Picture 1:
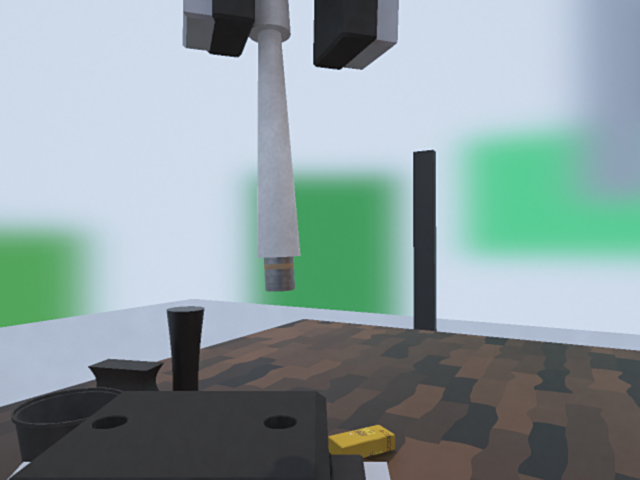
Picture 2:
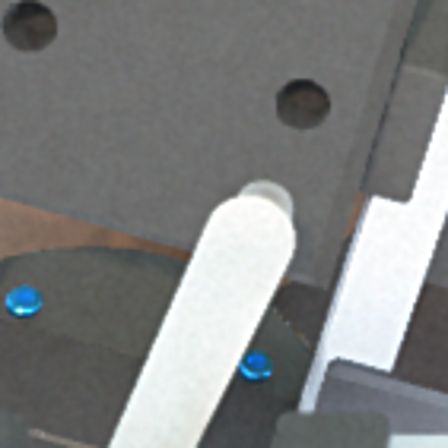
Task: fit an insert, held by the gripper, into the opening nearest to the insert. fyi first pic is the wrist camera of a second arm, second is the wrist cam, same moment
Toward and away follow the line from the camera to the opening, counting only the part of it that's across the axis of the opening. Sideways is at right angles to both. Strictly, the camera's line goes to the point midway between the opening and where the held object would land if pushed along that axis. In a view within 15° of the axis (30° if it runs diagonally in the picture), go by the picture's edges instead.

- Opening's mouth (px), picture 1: [280, 421]
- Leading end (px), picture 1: [280, 290]
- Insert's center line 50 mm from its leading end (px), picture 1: [268, 2]
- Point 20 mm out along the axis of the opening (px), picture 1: [280, 305]
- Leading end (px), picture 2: [264, 207]
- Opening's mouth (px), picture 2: [302, 105]
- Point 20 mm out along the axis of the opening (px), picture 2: [269, 195]
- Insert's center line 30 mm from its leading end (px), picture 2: [168, 412]
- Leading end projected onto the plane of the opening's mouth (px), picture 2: [302, 104]
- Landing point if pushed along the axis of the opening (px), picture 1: [280, 421]
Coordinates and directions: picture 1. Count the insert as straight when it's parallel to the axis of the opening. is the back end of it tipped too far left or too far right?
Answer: left
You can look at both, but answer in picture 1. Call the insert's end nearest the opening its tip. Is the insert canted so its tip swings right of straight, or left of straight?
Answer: Right
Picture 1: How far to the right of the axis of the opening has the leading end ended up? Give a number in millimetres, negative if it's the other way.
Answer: 0.0
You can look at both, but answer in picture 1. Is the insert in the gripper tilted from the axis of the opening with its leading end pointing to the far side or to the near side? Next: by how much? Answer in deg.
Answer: Near side, 1°
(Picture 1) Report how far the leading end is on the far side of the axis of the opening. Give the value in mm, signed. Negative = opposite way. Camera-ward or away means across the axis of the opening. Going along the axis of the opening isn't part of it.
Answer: 0.1
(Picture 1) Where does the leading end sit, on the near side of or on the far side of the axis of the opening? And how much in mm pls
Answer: Far side, 0.1 mm
